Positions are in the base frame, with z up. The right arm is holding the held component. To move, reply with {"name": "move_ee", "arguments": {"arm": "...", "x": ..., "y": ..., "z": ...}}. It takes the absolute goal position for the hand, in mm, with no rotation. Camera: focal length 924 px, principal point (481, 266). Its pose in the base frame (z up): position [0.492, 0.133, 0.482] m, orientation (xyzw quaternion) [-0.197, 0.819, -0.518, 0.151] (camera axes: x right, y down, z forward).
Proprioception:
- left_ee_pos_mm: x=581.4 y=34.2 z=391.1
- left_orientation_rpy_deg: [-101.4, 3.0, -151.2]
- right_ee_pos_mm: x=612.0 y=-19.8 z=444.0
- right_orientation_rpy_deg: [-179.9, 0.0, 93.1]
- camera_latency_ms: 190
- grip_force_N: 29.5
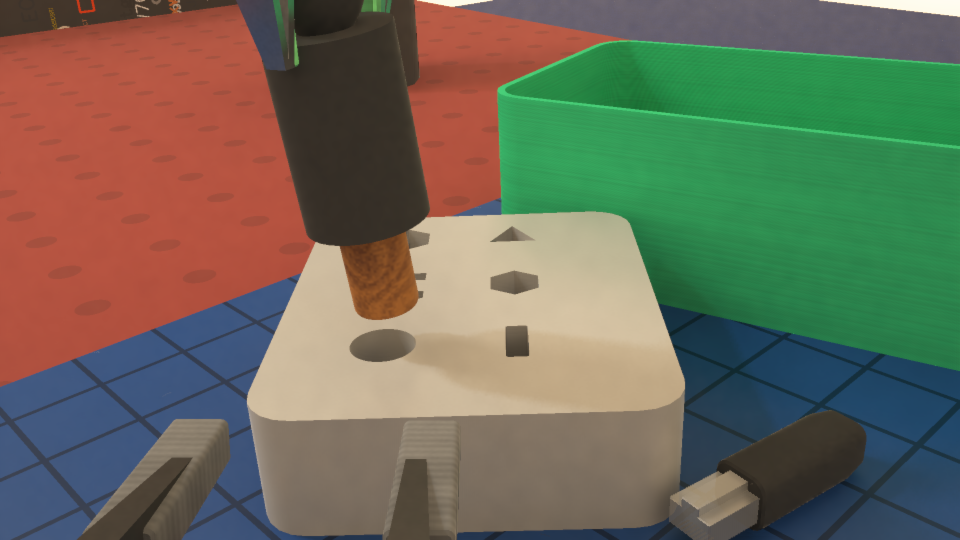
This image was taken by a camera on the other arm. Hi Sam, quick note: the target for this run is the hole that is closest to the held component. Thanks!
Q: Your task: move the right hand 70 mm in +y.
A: {"name": "move_ee", "arguments": {"arm": "right", "x": 612.0, "y": 50.2, "z": 444.0}}
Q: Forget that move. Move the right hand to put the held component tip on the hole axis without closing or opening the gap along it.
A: {"name": "move_ee", "arguments": {"arm": "right", "x": 613.4, "y": -18.3, "z": 444.0}}
